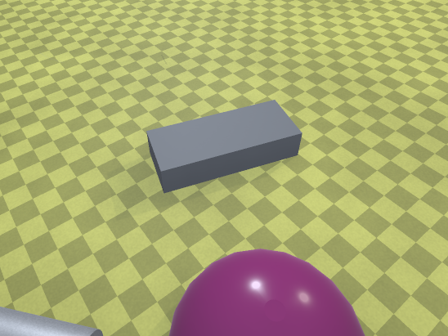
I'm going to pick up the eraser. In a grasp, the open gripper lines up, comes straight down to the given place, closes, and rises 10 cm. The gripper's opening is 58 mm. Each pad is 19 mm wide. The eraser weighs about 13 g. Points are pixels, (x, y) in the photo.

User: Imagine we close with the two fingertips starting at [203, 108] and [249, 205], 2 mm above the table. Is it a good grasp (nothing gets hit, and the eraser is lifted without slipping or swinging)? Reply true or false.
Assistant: true
